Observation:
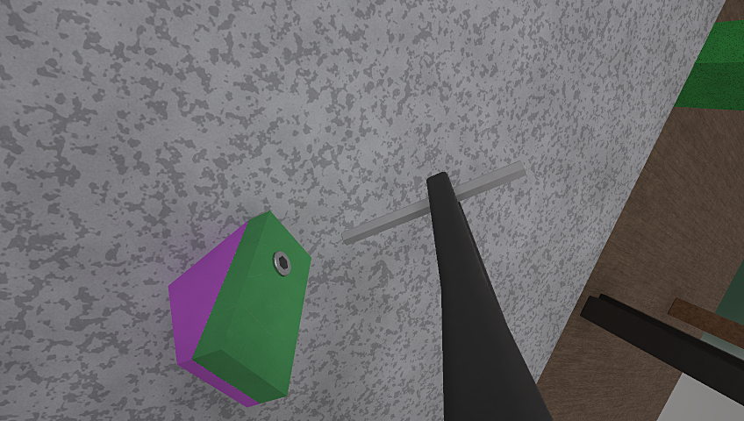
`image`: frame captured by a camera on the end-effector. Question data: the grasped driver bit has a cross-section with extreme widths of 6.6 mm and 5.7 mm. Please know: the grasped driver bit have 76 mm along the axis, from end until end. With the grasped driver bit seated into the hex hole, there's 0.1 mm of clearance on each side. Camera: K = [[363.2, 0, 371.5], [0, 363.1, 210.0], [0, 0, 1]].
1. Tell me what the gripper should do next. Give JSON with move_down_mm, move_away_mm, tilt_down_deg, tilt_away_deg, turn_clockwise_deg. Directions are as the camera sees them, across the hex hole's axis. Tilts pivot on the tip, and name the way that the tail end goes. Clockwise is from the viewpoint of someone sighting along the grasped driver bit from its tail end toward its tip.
{"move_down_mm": 0.0, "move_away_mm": 0.1, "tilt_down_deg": 0, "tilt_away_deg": 0, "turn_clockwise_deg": 0}
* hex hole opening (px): [283, 262]
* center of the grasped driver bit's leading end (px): [344, 238]
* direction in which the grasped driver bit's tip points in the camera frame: [-0.89, 0.37, 0.28]
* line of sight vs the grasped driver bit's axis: 68°
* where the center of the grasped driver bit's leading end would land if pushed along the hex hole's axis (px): [283, 263]
